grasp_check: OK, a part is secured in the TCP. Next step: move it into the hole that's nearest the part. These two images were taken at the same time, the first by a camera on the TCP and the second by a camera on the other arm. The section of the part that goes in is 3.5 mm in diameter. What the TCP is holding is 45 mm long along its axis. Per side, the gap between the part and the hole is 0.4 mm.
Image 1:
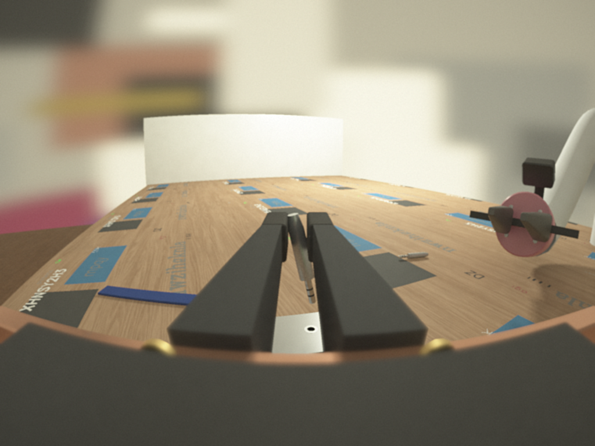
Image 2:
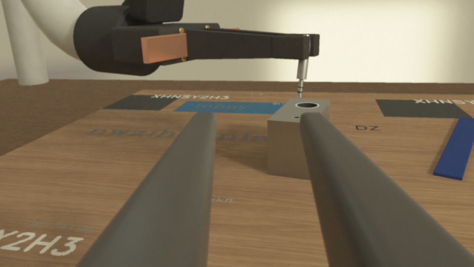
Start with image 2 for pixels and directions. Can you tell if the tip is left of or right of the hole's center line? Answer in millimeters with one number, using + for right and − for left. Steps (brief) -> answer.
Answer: Tip at (299,98), hole at (296,117)
Gap along the axis ≈ 14.7 mm
Pushed straight in, it lands at (298,118)
Its miss has a component of 2.0 px right
Scale that way ≈ 1.36 px/mm
Offset = 2.0 / 1.36 = 1.5 mm
=> 1.5
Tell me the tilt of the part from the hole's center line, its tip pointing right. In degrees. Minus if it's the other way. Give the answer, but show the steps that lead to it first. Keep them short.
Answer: Tip at (299,98)
30 mm back along its center line: (303,56)
If it were straight, that would be at (300,56)
The difference has a component of 4.0 px right
At about 1.43 px/mm, that's 4.0 / 1.43 = 2.8 mm
Its top leans asin(2.8 / 30) = 5° that way, so its tip points left
=> -5
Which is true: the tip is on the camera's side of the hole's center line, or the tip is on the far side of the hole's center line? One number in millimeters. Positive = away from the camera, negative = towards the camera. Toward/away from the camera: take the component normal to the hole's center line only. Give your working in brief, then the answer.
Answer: Image 2: tip at (299,98), hole at (296,117)
Image 1: tip at (312,302), hole at (311,329)
Let g be the gap along the axis, d the offset away from image 2's camera, and s the offset to the right in image 2
s ≈ 1.5 mm
In image 2 it looks 13.8 mm out along the axis: 0.96 g + 0.27 d = 13.8
In image 1 it looks 0.5 mm across the axis (right is positive): -0.89 d - 0.47 s = 0.5
Solving: g = 14.8 mm, d = -1.4 mm
=> -1.4
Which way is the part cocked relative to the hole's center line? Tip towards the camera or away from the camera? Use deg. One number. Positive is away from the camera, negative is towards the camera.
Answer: -11
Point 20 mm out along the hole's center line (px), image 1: (311,295)
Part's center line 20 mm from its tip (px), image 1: (304,266)
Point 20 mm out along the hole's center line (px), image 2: (297,91)
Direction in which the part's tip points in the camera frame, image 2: [-0.09, 0.99, 0.14]
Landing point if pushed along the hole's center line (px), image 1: (312,327)
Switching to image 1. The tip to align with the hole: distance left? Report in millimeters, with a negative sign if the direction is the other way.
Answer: 0.5
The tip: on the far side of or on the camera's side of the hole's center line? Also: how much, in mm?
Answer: 2.0 mm to the far side
